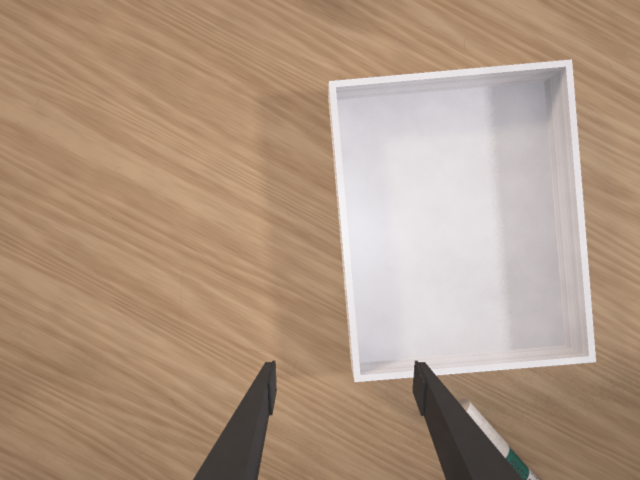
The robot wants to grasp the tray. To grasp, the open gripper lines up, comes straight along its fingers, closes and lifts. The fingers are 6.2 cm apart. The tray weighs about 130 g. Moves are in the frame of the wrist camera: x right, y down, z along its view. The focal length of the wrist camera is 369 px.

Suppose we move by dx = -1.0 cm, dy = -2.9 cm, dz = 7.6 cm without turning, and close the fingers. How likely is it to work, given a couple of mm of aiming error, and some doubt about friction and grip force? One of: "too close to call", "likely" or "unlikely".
likely

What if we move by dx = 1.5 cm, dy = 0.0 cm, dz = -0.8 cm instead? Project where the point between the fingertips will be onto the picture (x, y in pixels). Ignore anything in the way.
[380, 382]
